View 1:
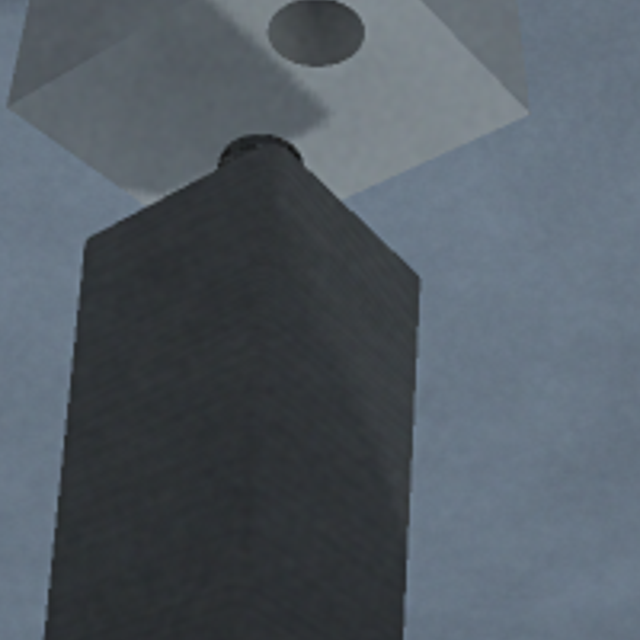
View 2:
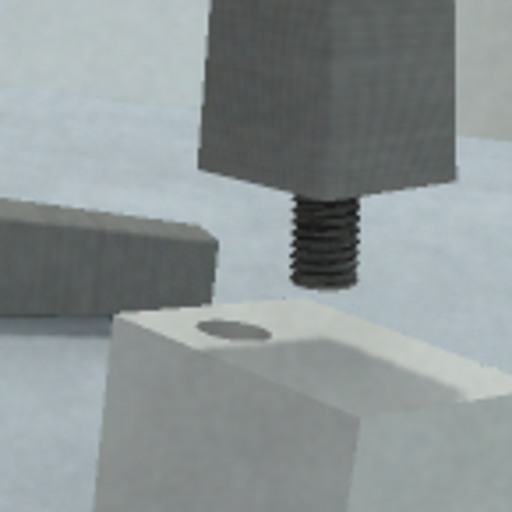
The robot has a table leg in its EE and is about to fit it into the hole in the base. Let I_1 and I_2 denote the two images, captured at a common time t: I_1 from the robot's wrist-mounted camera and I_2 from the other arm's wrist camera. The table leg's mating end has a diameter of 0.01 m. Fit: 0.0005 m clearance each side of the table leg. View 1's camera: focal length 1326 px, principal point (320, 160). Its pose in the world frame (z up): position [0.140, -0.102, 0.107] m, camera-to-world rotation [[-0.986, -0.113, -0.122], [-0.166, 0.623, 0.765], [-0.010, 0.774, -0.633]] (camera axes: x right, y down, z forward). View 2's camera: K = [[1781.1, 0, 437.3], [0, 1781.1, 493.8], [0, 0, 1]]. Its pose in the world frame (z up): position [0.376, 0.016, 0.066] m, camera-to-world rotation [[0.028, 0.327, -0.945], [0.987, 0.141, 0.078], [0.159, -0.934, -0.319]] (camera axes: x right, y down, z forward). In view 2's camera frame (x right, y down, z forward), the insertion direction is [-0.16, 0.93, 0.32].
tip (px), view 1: (261, 162)
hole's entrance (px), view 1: (316, 33)
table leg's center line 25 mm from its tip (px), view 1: (248, 336)
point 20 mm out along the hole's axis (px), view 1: (313, 171)
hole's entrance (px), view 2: (234, 330)
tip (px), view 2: (323, 282)
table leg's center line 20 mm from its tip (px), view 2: (328, 140)
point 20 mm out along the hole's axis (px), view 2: (251, 194)
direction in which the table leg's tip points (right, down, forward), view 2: [-0.06, 0.93, 0.35]
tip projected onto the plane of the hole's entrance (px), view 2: (314, 350)
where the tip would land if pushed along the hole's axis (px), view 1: (264, 98)
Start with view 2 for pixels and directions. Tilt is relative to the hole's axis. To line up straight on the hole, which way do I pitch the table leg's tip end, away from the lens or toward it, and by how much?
Toward the lens, 2°
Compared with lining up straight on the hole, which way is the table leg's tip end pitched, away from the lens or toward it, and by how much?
Away from the lens, 2°
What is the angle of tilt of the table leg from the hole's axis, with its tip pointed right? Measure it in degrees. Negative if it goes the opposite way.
6
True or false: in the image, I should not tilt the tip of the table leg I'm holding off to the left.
False
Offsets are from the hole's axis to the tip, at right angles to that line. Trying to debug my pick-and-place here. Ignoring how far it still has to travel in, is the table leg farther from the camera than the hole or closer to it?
Closer
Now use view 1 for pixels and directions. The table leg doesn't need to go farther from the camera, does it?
No, it doesn't.
